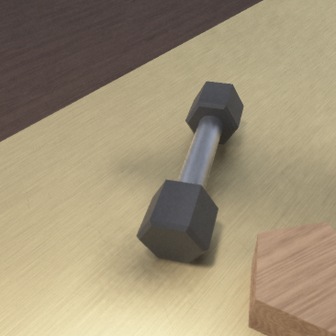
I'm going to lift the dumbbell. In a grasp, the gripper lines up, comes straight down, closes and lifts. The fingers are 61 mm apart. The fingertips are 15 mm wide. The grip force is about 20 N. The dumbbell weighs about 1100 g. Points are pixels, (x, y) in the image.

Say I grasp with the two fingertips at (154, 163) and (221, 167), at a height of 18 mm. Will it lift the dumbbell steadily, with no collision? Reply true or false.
true
